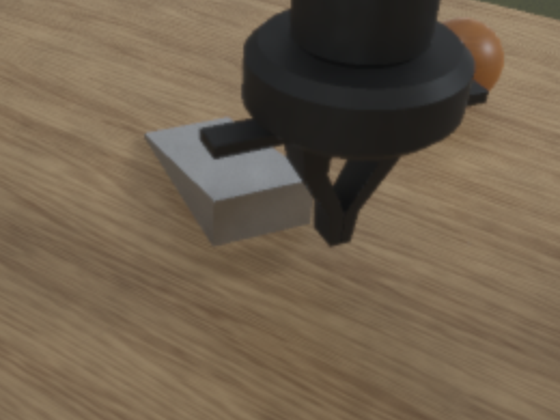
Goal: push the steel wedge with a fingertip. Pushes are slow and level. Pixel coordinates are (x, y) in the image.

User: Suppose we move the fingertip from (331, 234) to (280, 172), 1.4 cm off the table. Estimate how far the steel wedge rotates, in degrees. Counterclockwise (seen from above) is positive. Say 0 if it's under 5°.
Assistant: 14
